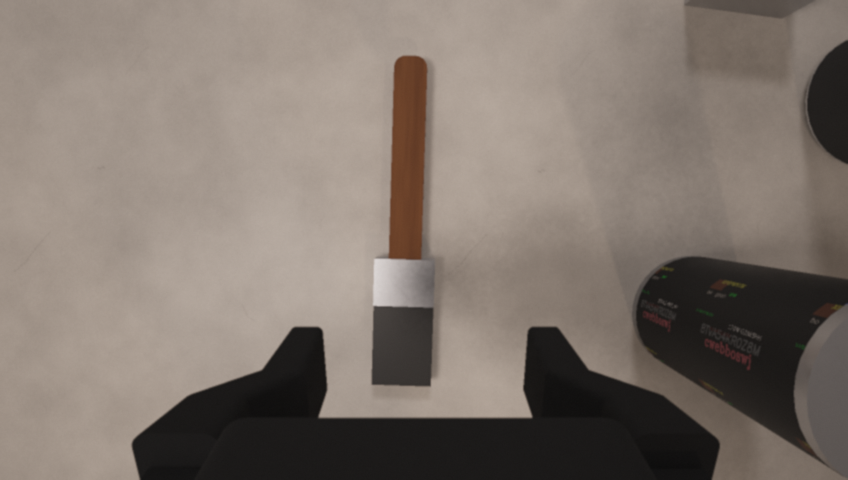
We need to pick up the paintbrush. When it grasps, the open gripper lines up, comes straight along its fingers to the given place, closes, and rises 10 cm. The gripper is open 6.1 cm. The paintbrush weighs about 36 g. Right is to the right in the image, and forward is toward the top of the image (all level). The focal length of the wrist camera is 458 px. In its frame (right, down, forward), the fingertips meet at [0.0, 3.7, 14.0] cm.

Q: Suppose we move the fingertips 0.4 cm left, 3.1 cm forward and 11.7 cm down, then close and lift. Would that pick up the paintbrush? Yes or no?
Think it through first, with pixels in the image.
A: Open fingertips: [363, 239] and [472, 239]
Their height above the table: 0.9 cm
Way in: clear.
The fingers overlap it by 0.8 cm from their tips.
Width at the pads: 3.3 cm
Once gripped, the pads press on it head-on.
Weight: about 36 g
Center of mass: [405, 246]
The pads can hold that.
Answer: Yes

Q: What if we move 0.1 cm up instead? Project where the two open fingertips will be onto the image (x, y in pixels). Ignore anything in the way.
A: [324, 362] and [525, 362]

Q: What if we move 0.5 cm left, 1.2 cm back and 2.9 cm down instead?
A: [328, 366] and [493, 366]

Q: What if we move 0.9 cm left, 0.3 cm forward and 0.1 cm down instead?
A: [297, 348] and [495, 348]

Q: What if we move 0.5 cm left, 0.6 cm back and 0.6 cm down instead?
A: [315, 371] and [505, 371]

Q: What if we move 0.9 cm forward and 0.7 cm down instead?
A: [329, 325] and [520, 325]

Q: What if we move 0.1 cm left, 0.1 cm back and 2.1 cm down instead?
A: [336, 346] and [510, 346]
